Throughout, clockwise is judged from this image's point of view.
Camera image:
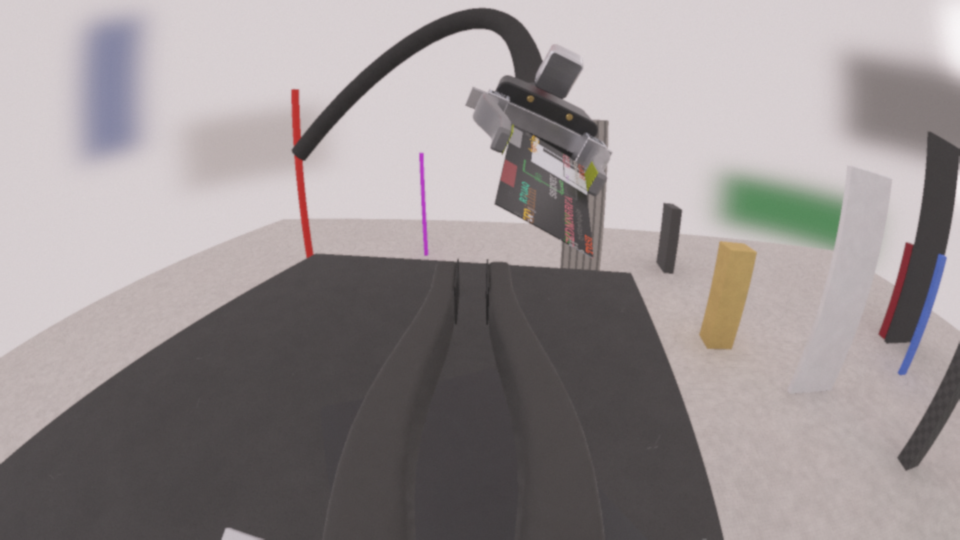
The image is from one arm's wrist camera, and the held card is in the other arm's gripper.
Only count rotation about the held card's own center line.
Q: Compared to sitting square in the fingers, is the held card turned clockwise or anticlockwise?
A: clockwise
